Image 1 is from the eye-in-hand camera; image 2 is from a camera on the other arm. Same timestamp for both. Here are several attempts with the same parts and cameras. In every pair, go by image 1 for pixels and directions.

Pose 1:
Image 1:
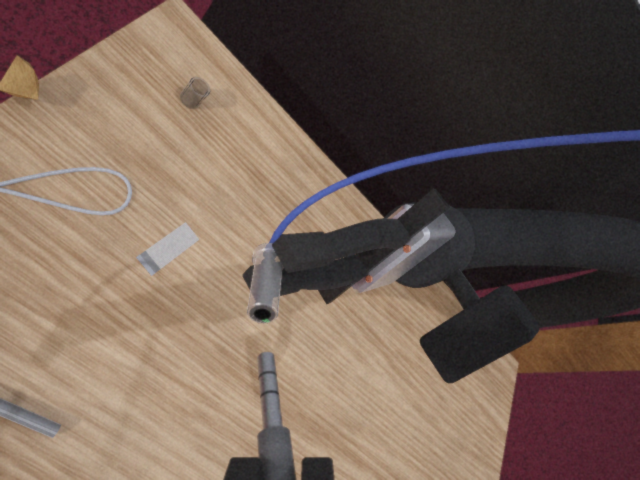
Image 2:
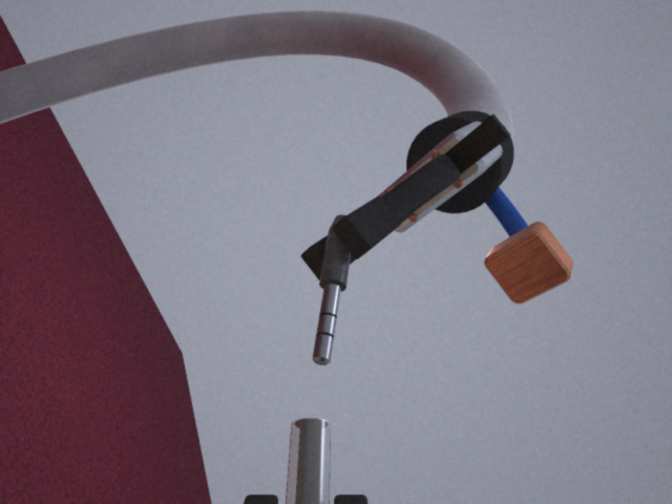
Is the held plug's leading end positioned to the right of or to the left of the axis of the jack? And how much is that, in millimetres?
right, 3.0 mm
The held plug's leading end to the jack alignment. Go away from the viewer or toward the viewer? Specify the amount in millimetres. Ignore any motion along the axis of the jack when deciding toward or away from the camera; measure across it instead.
away, 1.1 mm
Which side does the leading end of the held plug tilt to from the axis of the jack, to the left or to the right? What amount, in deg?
left, 10°
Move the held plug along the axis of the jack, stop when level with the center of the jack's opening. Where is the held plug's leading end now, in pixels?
[270, 313]
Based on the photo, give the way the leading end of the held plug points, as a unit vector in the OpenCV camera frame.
[-0.18, -0.61, 0.77]

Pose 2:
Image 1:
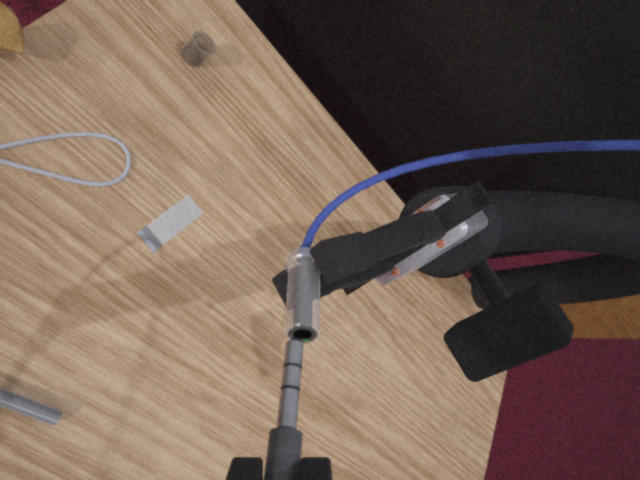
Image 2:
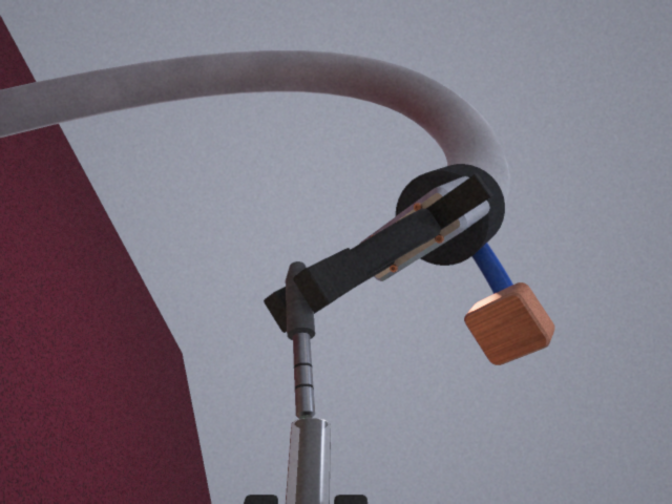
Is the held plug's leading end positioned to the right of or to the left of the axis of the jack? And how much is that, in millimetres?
left, 2.7 mm
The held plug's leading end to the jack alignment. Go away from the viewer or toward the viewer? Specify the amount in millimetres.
toward, 0.4 mm
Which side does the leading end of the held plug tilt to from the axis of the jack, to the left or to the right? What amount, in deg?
right, 3°
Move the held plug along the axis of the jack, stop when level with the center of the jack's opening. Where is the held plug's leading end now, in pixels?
[295, 334]
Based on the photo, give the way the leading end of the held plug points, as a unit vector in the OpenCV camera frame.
[0.05, -0.77, 0.64]

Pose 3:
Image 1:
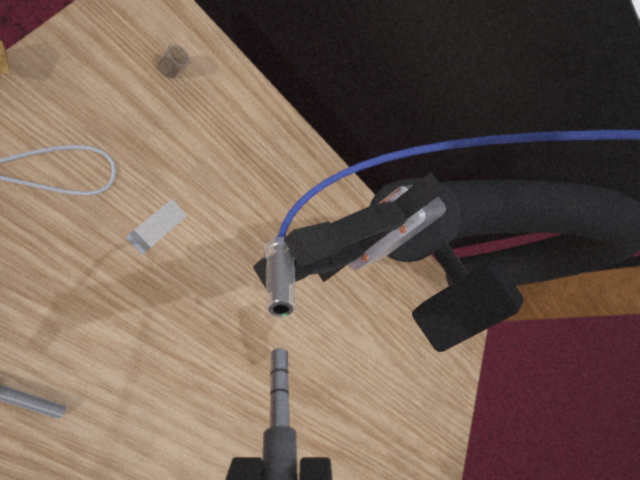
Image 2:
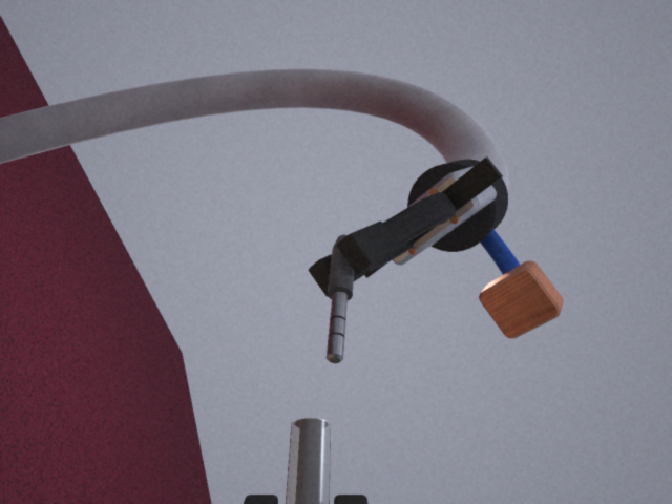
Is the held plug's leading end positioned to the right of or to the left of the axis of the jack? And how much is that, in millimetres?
left, 0.8 mm
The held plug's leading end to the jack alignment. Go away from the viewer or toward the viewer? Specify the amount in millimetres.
away, 9.5 mm
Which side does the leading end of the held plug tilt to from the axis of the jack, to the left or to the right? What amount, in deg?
0°
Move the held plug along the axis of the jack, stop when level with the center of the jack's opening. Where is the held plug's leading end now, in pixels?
[278, 295]
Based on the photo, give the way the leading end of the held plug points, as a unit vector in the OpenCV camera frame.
[-0.07, -0.65, 0.76]
